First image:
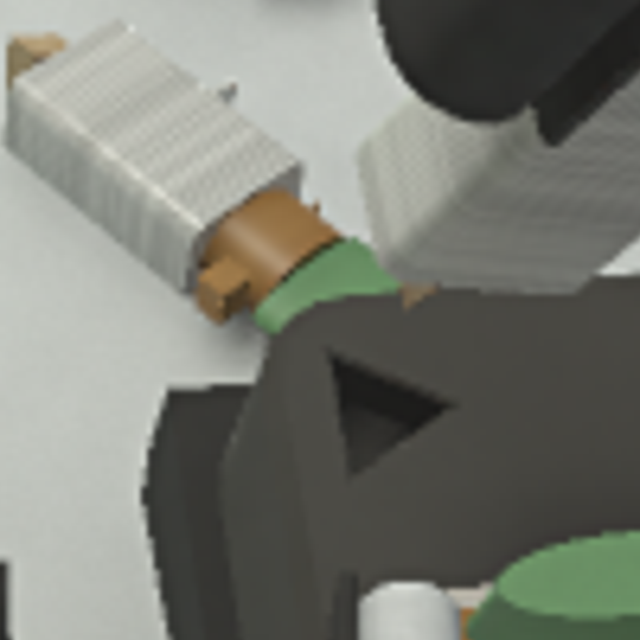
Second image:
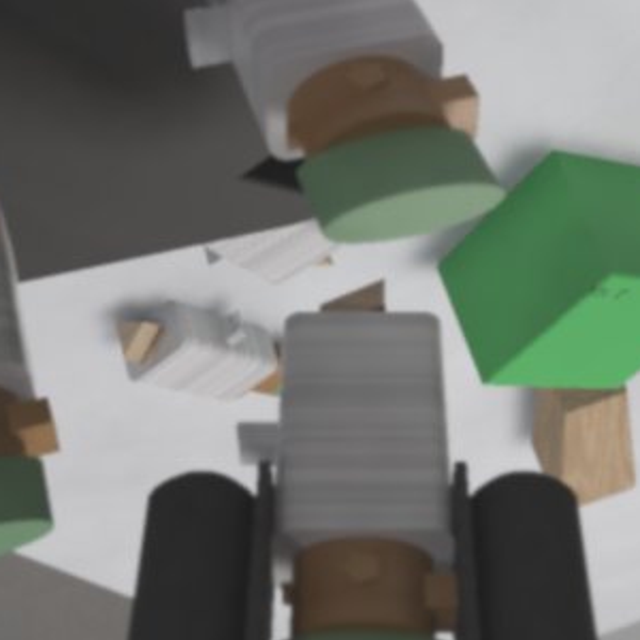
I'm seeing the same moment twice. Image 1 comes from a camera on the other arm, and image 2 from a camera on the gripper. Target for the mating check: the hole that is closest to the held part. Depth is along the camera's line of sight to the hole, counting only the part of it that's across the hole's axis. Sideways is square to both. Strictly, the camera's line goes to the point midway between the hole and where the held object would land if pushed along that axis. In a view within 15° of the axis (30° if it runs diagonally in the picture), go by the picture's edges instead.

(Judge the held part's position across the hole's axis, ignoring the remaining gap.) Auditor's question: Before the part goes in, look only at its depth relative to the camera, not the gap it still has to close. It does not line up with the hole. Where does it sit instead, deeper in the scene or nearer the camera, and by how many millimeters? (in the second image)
Deeper in the scene, 2.1 mm
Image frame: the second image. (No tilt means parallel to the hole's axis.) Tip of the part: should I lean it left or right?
Left.
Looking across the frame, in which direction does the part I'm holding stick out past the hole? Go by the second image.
To the right.
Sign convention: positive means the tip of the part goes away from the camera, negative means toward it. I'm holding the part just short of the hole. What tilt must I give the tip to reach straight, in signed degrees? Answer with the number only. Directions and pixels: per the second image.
-5.2
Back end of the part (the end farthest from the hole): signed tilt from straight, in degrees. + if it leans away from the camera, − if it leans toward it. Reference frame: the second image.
-5.2°
